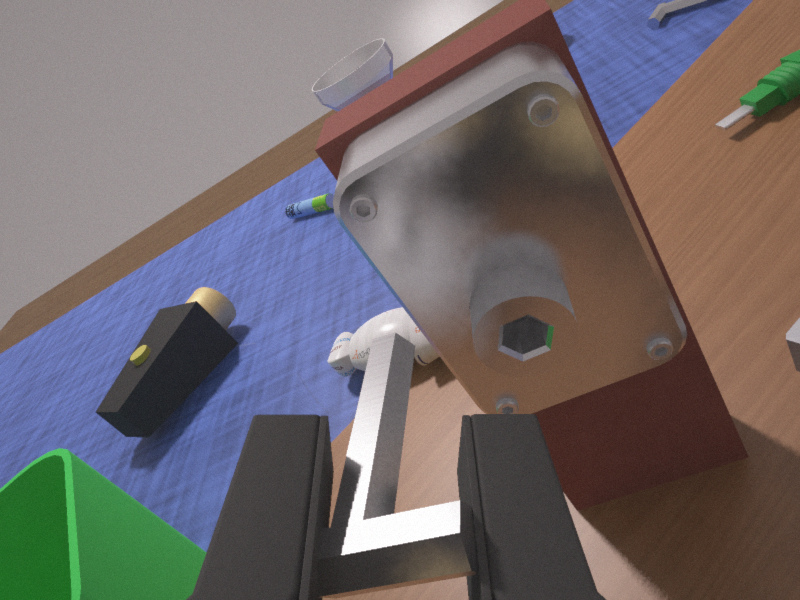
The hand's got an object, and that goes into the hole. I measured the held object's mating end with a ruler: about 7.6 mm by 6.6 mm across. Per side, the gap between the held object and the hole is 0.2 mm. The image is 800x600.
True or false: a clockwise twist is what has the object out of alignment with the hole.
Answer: True

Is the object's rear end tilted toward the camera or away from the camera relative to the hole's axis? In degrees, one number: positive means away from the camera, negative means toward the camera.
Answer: -4.3

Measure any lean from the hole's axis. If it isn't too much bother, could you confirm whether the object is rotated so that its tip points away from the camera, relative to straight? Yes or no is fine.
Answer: Yes

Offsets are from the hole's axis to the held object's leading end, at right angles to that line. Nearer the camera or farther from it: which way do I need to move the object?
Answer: Farther from it.

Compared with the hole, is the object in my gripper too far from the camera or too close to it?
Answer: It's too close to the camera.

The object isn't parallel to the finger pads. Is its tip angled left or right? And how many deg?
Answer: right, 5.9°

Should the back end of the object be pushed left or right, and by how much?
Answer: Right, 3.2°

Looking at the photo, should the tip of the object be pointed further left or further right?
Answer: It should be pointed further left.

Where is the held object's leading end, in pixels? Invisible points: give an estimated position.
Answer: (392, 350)

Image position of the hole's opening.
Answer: (525, 338)

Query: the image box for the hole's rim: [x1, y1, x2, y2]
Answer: [502, 319, 548, 356]

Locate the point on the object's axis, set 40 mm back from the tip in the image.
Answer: (351, 587)

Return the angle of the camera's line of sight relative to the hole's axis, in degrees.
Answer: 40.7°

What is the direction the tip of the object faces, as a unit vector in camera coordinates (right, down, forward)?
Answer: [0.10, -0.53, 0.84]

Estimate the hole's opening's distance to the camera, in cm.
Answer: 10.4 cm

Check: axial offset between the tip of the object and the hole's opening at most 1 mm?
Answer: no

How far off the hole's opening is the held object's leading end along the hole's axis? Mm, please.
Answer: 4.4 mm

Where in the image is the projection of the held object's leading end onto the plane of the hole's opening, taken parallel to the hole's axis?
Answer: (394, 332)

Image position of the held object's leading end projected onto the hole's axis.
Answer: (529, 356)
